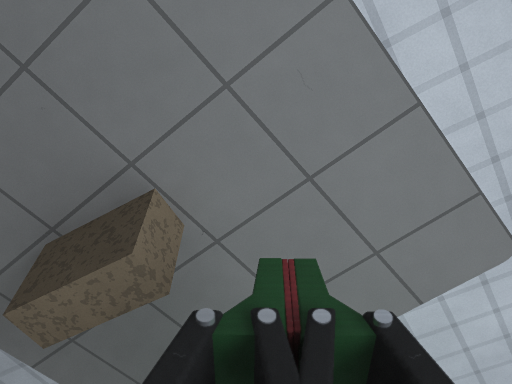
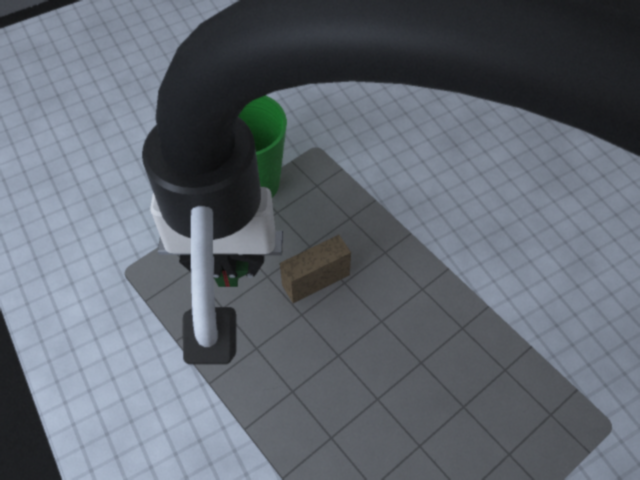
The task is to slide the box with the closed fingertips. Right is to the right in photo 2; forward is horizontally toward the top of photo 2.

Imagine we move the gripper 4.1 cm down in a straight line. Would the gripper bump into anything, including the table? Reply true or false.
false
